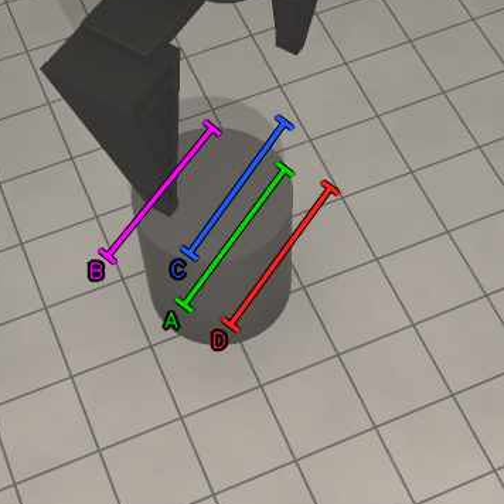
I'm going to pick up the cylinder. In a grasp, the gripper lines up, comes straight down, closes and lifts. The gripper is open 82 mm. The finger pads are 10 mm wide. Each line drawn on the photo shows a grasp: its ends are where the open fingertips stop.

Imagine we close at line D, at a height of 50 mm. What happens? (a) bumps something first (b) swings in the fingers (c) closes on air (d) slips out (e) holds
d
